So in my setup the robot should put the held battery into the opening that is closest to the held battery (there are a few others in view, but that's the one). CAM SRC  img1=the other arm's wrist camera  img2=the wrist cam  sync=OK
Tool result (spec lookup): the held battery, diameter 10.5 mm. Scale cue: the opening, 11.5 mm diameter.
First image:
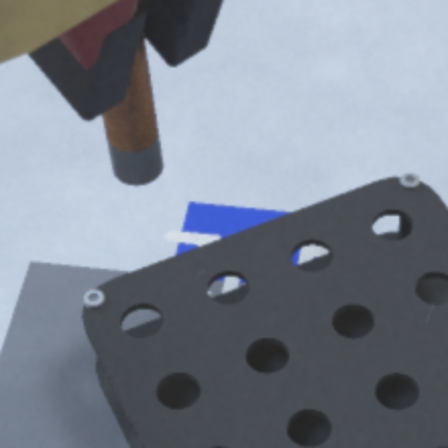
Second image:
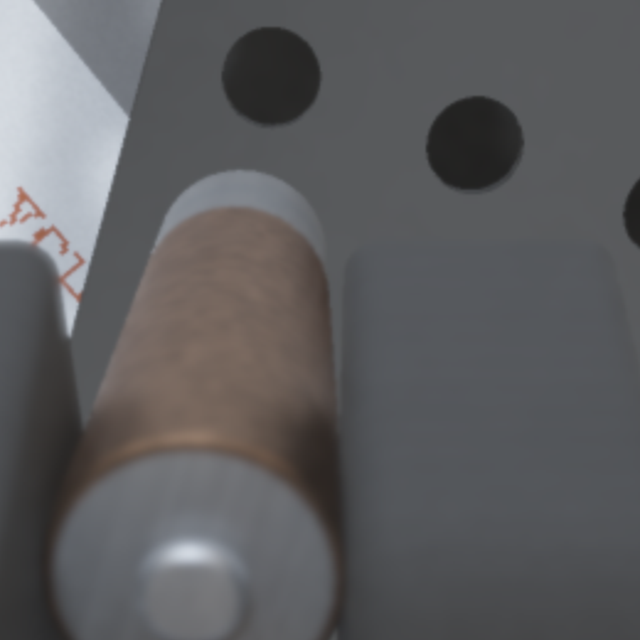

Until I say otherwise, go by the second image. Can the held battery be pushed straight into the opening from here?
Yes. It's lined up and straight, so guide it straight in.
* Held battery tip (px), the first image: (138, 168)
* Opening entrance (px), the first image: (178, 390)
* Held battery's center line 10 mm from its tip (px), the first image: (132, 133)
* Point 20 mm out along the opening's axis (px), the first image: (170, 344)
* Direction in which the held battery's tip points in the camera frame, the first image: [-0.01, 0.54, 0.84]
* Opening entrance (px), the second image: (271, 78)
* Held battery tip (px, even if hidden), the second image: (242, 253)
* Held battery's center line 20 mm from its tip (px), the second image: (227, 355)
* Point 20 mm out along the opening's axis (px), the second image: (267, 105)
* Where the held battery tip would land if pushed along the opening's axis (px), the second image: (271, 74)
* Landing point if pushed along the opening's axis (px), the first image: (177, 389)
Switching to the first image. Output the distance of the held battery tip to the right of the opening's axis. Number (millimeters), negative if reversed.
-0.2
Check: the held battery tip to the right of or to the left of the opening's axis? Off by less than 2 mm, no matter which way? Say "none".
none
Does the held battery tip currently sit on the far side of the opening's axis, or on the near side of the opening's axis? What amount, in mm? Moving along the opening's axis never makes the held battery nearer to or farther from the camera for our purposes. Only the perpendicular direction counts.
Far side, 0.4 mm
